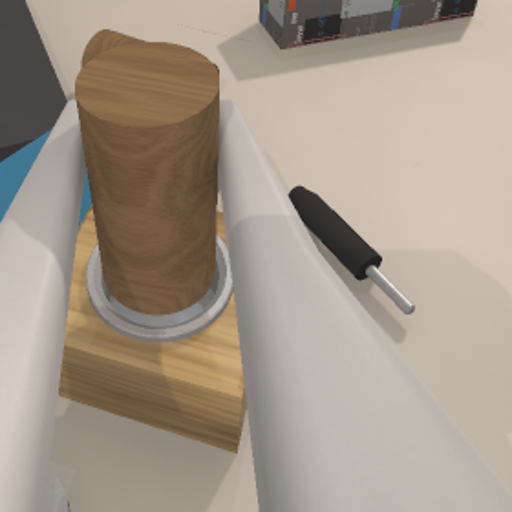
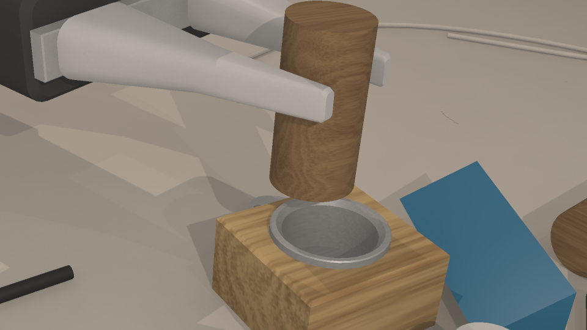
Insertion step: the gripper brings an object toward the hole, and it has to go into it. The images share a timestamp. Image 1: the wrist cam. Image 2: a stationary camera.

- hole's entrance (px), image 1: [159, 268]
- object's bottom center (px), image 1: [158, 264]
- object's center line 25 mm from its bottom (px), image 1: [154, 194]
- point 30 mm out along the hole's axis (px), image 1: [154, 192]
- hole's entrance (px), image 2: [330, 226]
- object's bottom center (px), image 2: [311, 179]
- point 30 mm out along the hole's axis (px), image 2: [341, 147]
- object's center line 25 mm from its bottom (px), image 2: [320, 112]
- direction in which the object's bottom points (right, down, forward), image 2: [-0.10, 0.87, 0.48]
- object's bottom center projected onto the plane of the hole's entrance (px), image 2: [307, 215]
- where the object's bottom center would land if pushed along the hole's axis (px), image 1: [161, 298]
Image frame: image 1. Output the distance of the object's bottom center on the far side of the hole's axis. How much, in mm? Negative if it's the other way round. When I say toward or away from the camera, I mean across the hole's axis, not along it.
-9.5
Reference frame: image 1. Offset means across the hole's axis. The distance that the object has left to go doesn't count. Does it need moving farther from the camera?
Yes.
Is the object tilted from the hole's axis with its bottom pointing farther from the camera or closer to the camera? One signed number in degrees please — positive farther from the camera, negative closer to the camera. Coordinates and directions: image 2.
0
